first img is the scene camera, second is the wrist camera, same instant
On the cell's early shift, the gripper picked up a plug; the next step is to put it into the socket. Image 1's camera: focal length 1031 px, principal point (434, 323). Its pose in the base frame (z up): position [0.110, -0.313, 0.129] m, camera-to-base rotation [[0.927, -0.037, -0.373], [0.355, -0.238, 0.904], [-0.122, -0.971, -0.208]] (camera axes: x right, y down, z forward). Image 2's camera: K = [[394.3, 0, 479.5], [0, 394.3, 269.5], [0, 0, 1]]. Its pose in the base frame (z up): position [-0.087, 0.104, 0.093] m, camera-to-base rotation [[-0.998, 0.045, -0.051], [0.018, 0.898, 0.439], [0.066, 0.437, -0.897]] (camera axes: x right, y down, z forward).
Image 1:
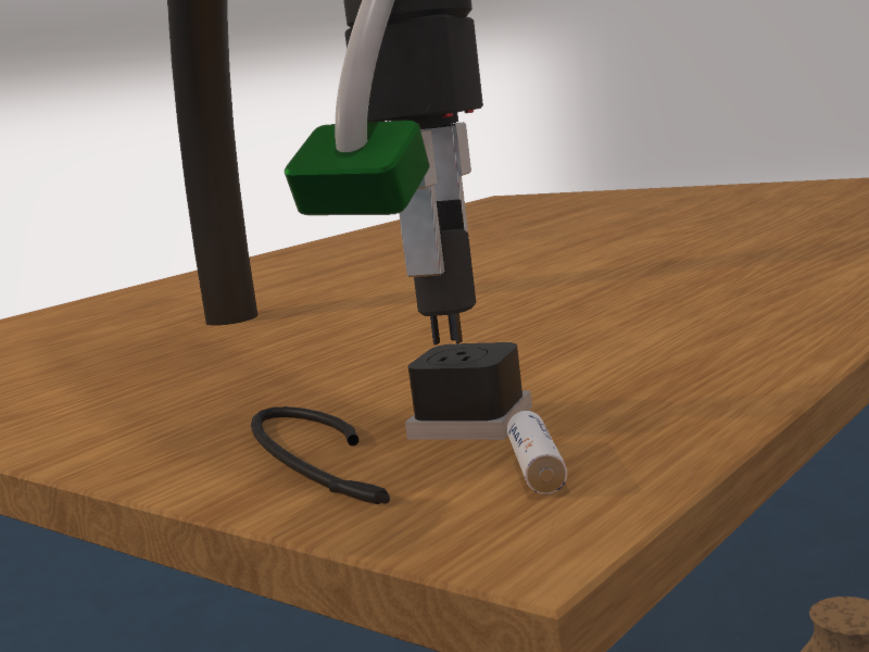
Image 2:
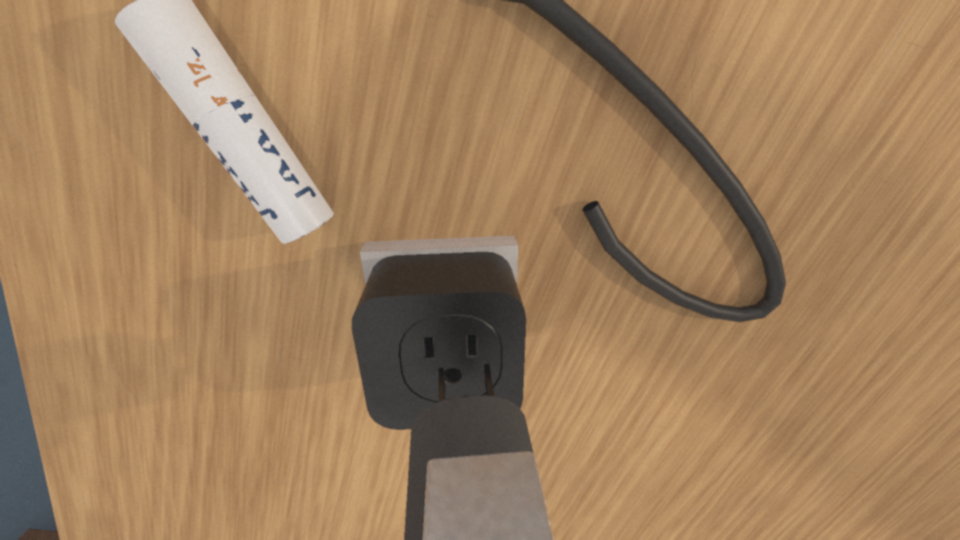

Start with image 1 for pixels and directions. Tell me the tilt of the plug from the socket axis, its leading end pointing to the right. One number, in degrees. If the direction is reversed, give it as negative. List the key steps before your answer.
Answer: Leading end at (451, 341)
30 mm back along its center line: (444, 285)
If it were straight, that would be at (444, 286)
The difference has a component of 0.2 px to the right
At about 1.9 px/mm, that's 0.2 / 1.9 = 0.1 mm
Its back end leans asin(0.1 / 30) = 0° that way
Final answer: 0
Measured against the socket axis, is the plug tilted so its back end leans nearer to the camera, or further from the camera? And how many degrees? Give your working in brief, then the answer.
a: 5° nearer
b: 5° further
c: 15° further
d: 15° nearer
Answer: If it were straight, the plug would be seen about 77° from end-on
It's seen about 82° from end-on
Its back end leans 82 - 77 = 5° further from the camera, so its leading end points nearer to the camera
Final answer: b
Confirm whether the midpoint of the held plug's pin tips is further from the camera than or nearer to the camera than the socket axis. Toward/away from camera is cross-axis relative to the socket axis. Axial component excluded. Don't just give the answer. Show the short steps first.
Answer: Image 1: leading end at (451, 341), socket at (457, 356)
Image 2: leading end at (465, 385), socket at (451, 361)
Let g be the gap along the axis, d the offset away from image 1's camera, and s the offset to the right in image 1
s ≈ -2.2 mm
In image 1 it looks 8.1 mm out along the axis: 0.97 g + 0.24 d = 8.1
In image 2 it looks 7.0 mm out along the axis: 0.63 g + 0.71 d + 0.32 s = 7.0
Solving: g = 7.3 mm, d = 4.4 mm
Final answer: Further
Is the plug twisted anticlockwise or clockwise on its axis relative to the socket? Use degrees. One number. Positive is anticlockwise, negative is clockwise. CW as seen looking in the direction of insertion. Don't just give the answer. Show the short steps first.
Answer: Across its leading end, its midline runs from (438, 342) to (463, 341)
Matched to the socket, that would run from (439, 342) to (463, 341)
So it's rolled about 1° anticlockwise
Final answer: 1
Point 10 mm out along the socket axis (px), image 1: (455, 338)
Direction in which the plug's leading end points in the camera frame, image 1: [0.12, 0.99, 0.12]
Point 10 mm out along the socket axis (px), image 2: (451, 384)
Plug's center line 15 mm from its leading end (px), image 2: (468, 430)
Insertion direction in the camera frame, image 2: [-0.07, -0.44, 0.90]
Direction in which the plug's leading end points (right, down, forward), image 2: [-0.10, -0.51, 0.86]
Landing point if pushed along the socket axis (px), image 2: (464, 369)
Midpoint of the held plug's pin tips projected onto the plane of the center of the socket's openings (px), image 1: (453, 354)
